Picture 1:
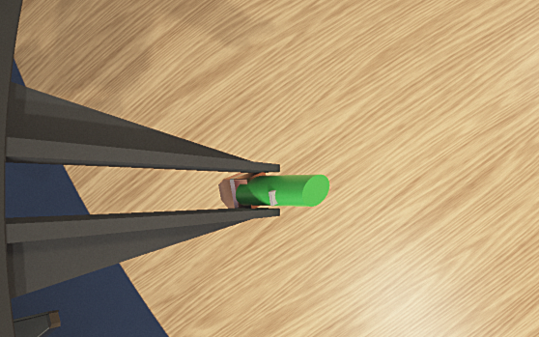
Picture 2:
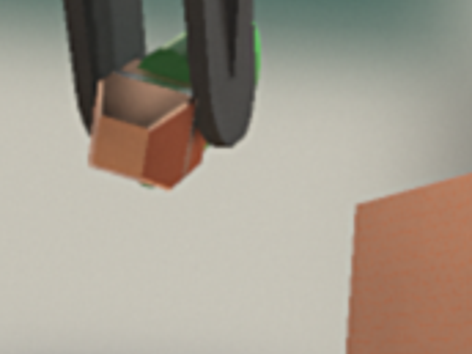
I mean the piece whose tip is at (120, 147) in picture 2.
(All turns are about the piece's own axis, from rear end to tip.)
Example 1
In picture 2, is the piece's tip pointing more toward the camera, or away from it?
Toward
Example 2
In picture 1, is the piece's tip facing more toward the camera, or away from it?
Away
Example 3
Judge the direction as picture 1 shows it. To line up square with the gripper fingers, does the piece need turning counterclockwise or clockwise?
Clockwise
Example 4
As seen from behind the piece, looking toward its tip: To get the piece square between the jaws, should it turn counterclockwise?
No
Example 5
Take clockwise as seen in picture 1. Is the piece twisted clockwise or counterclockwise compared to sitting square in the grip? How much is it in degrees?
Counterclockwise, 15°
